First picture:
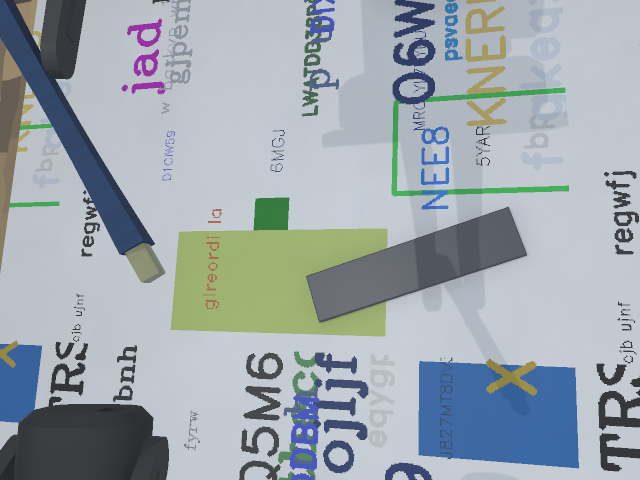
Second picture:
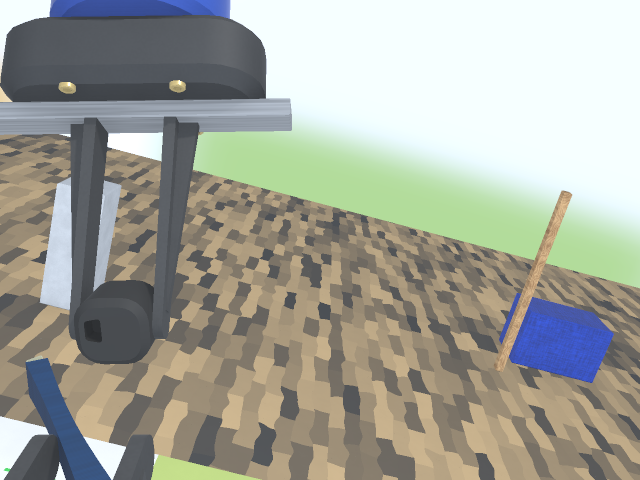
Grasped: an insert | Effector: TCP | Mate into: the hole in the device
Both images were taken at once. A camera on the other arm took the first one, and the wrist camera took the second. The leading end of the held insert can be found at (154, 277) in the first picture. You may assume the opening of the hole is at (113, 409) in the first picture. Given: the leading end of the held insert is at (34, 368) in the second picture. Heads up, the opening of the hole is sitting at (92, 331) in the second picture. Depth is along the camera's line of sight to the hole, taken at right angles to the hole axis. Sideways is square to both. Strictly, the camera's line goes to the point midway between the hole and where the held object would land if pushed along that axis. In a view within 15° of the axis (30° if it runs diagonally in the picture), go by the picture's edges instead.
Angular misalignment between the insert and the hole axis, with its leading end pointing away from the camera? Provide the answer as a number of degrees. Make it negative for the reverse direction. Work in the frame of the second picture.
+26
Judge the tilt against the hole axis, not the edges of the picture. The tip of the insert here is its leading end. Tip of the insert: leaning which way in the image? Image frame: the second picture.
Left
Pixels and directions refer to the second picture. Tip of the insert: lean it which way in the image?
Right
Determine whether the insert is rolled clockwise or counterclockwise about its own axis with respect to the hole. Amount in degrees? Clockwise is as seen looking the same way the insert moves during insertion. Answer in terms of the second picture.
1° clockwise
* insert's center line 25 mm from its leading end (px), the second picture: (51, 406)
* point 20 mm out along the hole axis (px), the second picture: (65, 363)
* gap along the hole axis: 24 mm
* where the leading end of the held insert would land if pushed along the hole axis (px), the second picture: (71, 329)
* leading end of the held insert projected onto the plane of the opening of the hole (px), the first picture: (147, 410)
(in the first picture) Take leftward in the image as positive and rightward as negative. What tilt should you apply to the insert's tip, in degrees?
31°
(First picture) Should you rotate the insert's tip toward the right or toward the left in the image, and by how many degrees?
Toward the left, 31°
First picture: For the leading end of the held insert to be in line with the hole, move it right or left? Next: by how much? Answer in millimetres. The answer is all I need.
6 mm left
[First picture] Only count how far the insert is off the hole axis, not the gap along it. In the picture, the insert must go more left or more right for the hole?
More left
